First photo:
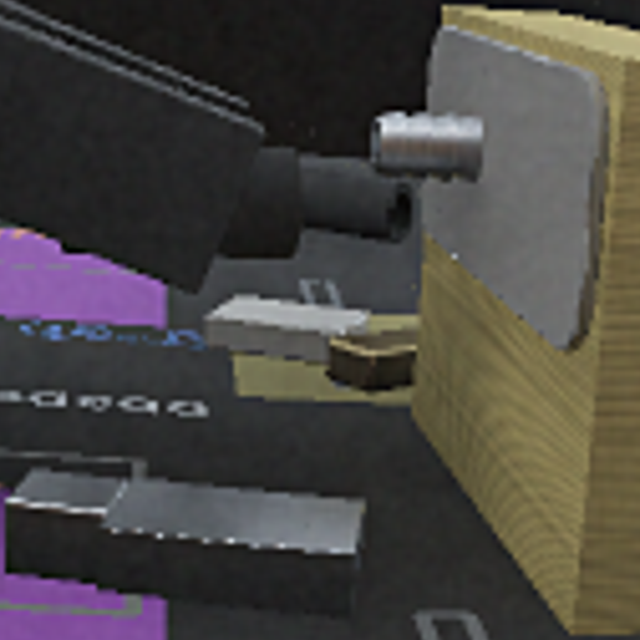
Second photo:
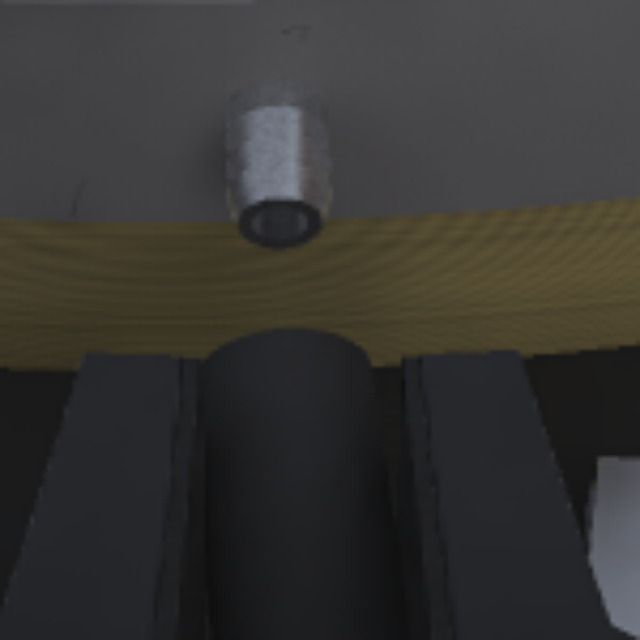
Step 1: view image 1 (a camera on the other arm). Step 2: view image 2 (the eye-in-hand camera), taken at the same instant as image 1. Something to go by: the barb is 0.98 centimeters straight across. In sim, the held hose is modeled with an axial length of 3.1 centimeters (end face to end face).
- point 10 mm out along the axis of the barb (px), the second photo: (283, 311)
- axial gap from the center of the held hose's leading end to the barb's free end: 11 mm
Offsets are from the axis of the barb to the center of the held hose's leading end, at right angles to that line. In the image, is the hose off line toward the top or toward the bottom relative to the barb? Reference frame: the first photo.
Toward the bottom
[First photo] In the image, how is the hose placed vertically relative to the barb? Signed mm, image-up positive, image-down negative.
-9 mm
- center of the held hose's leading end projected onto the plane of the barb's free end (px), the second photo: (280, 279)
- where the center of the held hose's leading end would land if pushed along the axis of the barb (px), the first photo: (370, 206)
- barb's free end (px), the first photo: (375, 144)
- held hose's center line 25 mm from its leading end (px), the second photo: (309, 618)
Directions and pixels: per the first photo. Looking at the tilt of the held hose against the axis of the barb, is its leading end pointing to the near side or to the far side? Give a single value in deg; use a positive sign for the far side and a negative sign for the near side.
2
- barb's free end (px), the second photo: (280, 223)
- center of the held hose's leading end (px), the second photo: (284, 372)
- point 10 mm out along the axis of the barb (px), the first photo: (303, 140)
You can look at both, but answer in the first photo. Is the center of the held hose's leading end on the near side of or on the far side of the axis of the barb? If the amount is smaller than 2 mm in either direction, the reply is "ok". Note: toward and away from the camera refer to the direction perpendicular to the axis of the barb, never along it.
ok
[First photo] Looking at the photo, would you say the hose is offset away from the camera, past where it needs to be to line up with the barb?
Yes
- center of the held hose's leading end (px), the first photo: (293, 203)
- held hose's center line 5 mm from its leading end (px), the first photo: (257, 202)
